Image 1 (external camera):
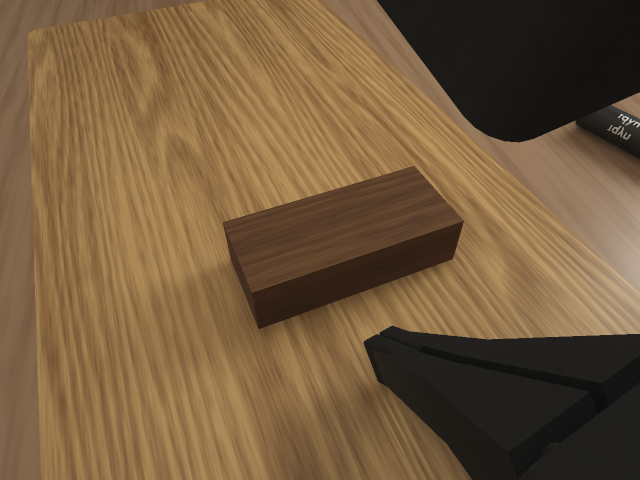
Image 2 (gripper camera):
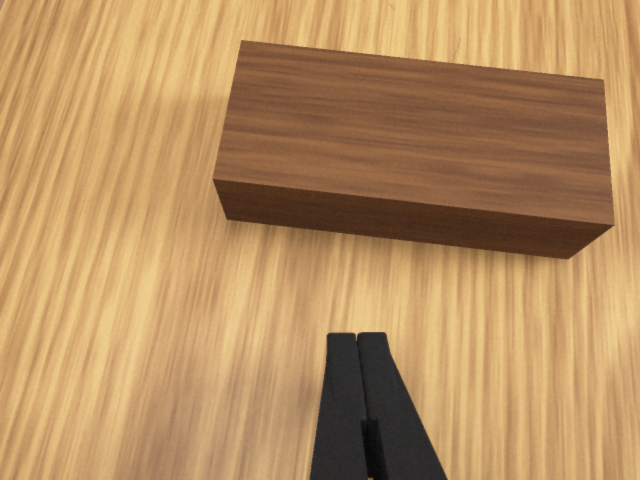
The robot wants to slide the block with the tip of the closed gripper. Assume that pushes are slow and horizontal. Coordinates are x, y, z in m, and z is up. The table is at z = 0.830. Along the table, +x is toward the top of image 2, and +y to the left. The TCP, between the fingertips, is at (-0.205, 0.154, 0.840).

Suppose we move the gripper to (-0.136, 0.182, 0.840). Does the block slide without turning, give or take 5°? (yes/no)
no

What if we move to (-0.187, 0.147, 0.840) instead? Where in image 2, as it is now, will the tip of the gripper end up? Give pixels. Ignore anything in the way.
(384, 278)

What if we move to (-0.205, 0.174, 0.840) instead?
(257, 360)

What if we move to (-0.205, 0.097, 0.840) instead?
(622, 361)
